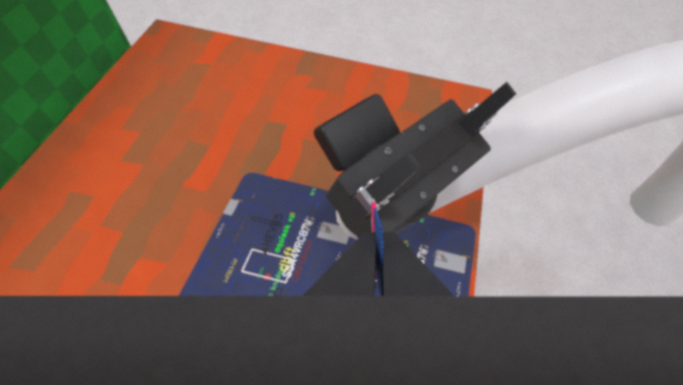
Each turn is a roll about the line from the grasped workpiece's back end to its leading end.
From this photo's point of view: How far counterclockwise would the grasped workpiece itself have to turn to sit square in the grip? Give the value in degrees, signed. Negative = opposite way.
-2
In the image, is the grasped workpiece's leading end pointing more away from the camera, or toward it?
Away
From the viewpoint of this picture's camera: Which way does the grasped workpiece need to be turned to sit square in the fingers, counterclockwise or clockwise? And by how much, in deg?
Clockwise, 2 deg
